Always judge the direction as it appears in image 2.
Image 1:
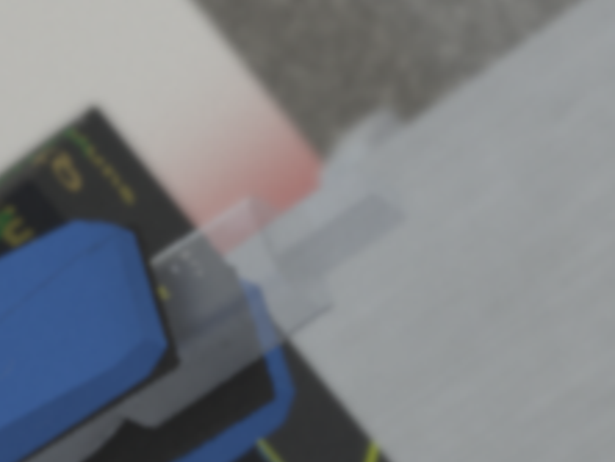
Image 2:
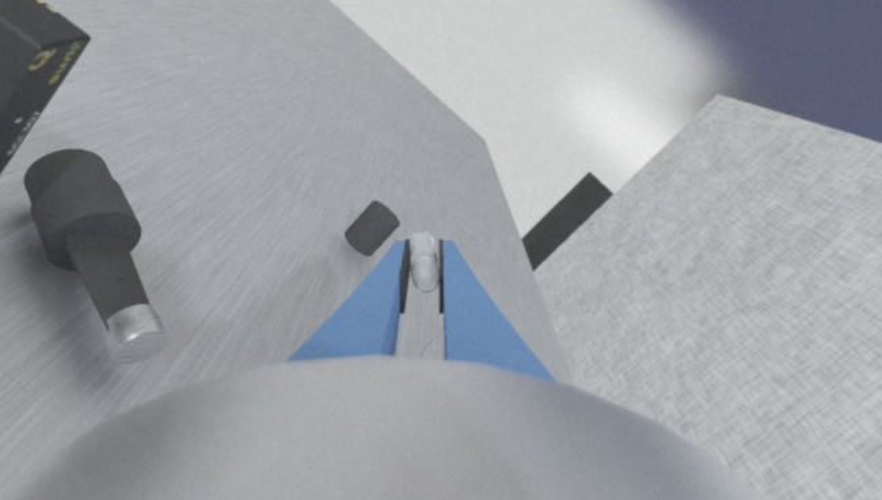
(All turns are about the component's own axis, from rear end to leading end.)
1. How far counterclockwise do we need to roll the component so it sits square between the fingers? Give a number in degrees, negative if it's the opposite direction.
0
